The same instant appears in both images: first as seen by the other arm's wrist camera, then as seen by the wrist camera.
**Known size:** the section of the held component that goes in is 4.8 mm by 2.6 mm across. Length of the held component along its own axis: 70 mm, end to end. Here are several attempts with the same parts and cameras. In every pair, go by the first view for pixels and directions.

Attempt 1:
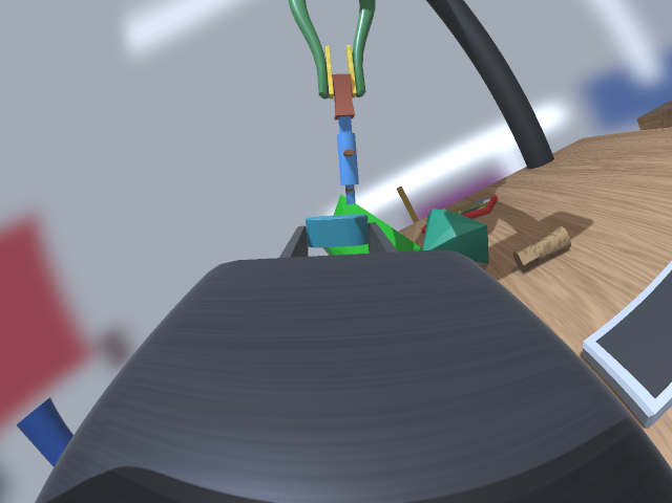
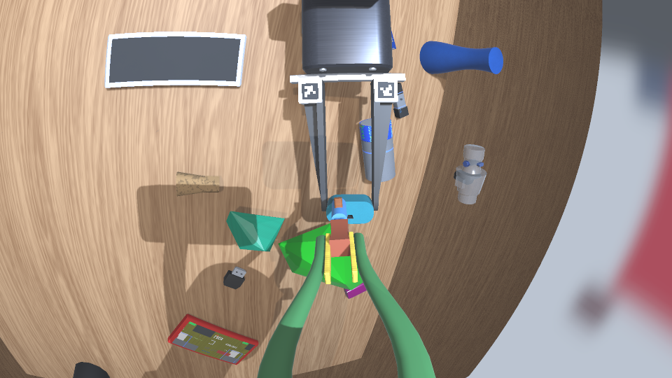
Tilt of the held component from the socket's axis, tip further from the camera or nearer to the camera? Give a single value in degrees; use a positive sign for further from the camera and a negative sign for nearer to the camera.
1

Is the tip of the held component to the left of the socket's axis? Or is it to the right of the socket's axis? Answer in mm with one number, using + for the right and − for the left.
8.6

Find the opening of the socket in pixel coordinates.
(336, 216)

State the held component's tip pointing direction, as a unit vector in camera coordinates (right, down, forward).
[0.08, 0.96, 0.27]

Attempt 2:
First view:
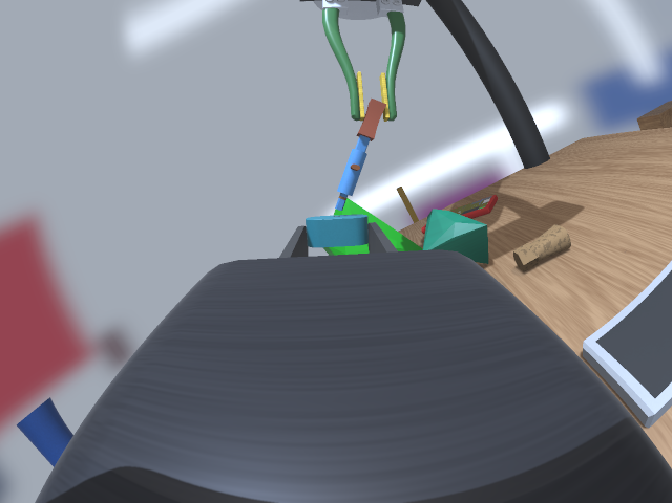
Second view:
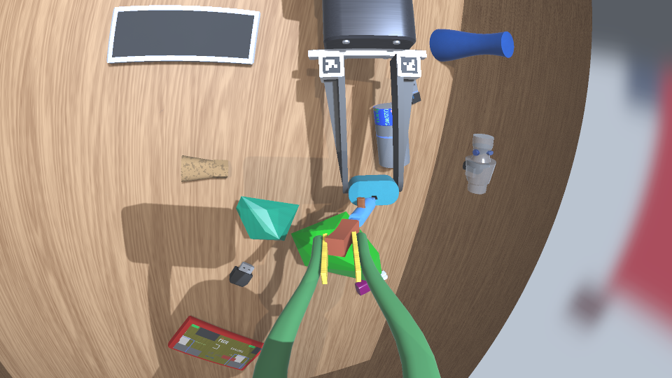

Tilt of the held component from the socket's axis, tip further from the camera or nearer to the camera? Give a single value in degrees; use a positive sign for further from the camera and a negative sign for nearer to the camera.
-1

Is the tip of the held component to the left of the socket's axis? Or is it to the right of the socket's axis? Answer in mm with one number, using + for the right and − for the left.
1.6

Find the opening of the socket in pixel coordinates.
(336, 216)

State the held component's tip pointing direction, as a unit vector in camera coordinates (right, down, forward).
[-0.33, 0.92, 0.21]

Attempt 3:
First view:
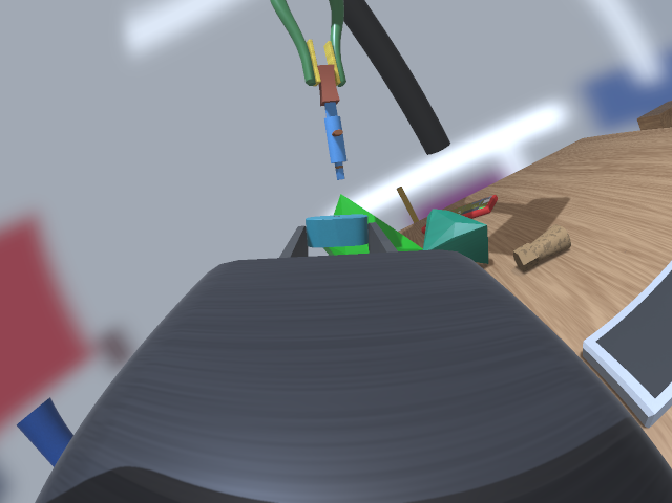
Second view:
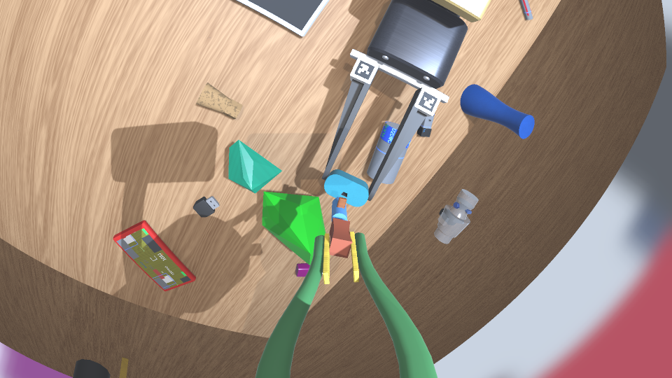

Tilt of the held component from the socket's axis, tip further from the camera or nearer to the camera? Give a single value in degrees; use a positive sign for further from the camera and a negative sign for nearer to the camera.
3

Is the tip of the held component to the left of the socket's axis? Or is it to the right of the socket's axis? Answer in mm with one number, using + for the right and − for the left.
4.0

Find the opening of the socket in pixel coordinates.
(336, 216)

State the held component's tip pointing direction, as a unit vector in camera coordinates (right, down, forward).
[0.14, 0.95, 0.29]

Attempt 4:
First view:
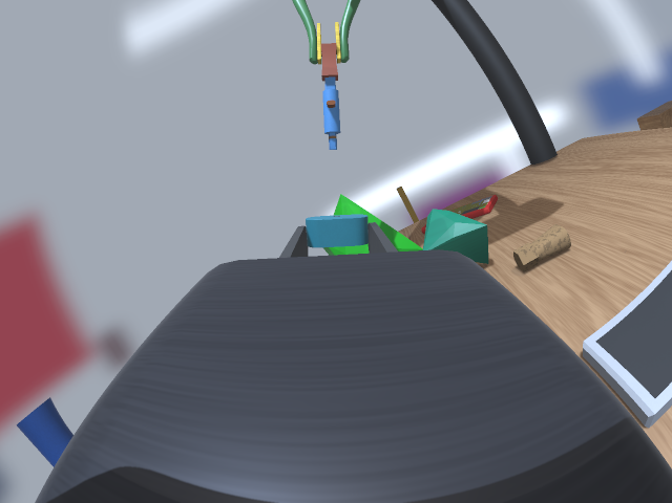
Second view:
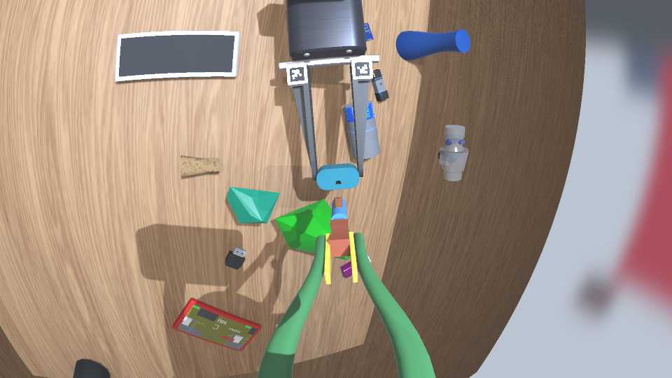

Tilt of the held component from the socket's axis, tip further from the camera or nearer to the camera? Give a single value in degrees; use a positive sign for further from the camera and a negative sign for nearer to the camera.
0

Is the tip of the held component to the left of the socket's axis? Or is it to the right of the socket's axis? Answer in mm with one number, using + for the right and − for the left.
0.0

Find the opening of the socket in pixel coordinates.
(336, 216)

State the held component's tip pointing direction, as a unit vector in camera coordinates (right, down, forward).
[0.05, 0.97, 0.25]

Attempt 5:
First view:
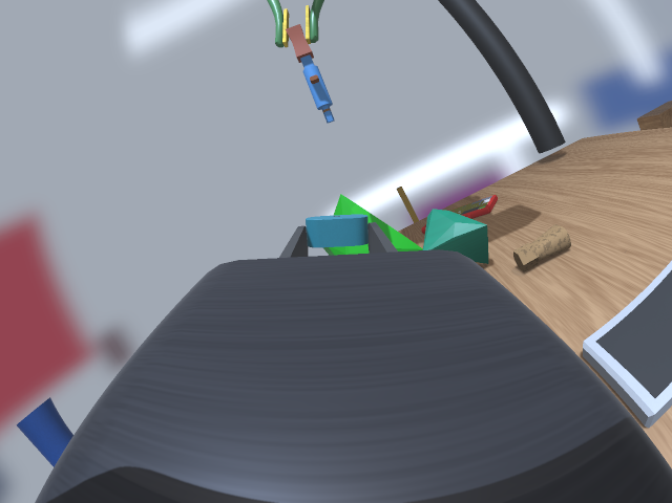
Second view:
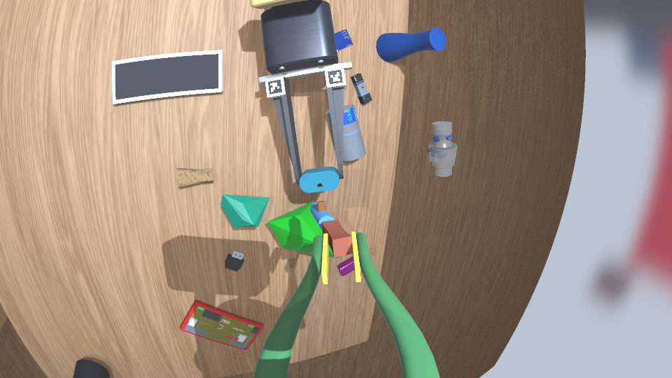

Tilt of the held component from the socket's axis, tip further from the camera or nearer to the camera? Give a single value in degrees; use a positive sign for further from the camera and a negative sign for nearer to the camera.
1

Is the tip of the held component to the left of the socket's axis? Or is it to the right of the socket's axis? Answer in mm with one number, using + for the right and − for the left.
-0.6

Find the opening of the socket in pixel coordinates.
(336, 216)

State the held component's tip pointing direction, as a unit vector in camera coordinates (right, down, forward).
[0.34, 0.91, 0.26]
